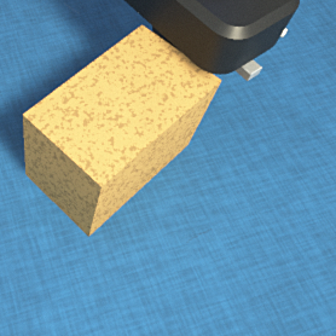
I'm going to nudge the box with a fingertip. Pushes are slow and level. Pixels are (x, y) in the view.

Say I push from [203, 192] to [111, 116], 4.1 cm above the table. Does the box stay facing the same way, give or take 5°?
Yes.
